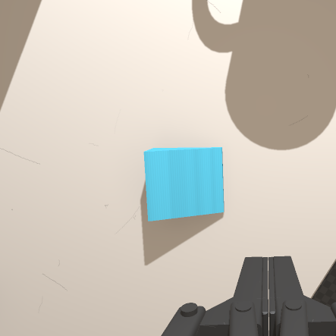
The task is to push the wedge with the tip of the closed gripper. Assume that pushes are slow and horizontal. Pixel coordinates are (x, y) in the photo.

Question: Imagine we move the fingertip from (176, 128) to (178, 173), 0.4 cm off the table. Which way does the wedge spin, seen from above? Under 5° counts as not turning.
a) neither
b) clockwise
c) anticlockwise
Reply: a
